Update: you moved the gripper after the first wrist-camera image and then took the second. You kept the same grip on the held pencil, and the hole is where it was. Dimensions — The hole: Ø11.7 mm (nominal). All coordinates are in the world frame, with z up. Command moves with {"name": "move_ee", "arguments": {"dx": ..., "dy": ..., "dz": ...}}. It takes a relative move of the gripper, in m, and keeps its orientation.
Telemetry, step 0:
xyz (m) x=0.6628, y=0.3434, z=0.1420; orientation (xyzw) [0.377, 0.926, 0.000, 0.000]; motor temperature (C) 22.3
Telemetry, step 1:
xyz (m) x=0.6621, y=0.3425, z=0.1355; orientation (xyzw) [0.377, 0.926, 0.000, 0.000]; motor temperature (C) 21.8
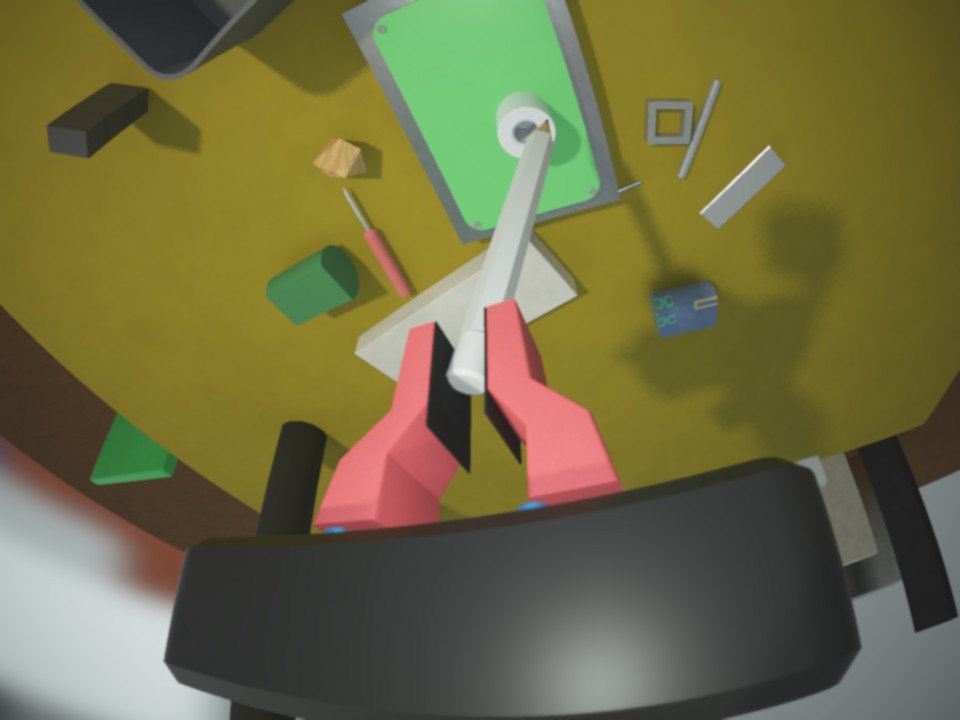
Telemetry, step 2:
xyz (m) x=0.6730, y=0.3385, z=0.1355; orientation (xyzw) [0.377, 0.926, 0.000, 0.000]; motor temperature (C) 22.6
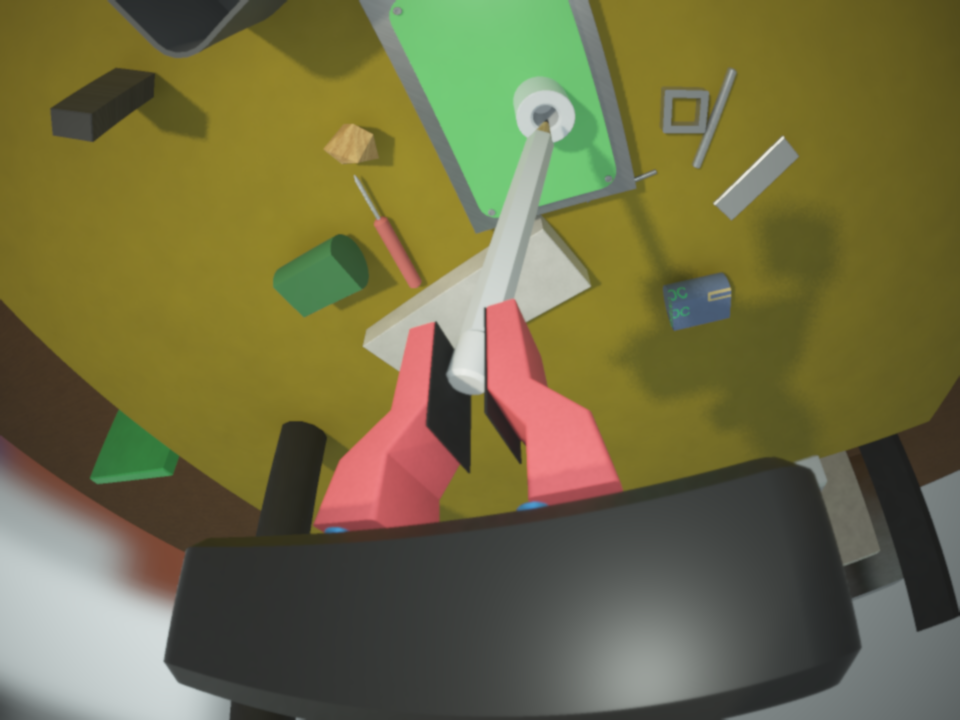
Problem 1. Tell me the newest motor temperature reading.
22.6 C

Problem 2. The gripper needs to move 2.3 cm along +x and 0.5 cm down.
{"name": "move_ee", "arguments": {"dx": 0.0230, "dy": 0.0000, "dz": -0.0050}}

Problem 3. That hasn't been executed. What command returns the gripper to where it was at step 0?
{"name": "move_ee", "arguments": {"dx": -0.0102, "dy": 0.0049, "dz": 0.0065}}
